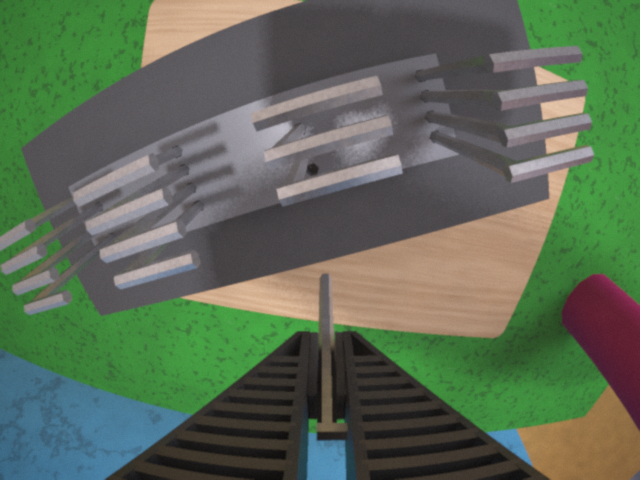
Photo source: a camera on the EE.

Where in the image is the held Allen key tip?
[325, 277]
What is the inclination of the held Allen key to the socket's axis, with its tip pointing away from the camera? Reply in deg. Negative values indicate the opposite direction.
-0.9
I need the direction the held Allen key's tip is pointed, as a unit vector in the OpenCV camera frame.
[0.01, -0.42, 0.91]
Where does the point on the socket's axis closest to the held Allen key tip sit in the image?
[310, 181]
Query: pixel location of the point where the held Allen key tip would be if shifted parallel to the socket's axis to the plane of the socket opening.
[325, 255]
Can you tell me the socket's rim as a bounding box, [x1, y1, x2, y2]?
[305, 163, 318, 176]
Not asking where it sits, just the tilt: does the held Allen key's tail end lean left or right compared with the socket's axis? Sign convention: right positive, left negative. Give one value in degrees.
0.3
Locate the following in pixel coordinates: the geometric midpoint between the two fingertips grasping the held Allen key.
[326, 344]
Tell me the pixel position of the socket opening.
[312, 169]
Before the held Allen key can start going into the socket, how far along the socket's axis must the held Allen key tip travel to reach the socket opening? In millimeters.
Can't tell exactly when looking along the axis: about 16 to 30 mm. A side view would settle it.
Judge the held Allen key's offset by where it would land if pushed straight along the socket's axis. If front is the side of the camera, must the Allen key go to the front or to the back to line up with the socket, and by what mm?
To the front, 36.3 mm.
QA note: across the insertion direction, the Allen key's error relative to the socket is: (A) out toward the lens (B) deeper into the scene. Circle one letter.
B
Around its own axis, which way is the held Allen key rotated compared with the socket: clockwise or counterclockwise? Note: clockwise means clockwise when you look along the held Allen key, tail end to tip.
clockwise
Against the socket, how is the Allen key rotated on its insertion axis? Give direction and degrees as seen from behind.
Clockwise 16.0°
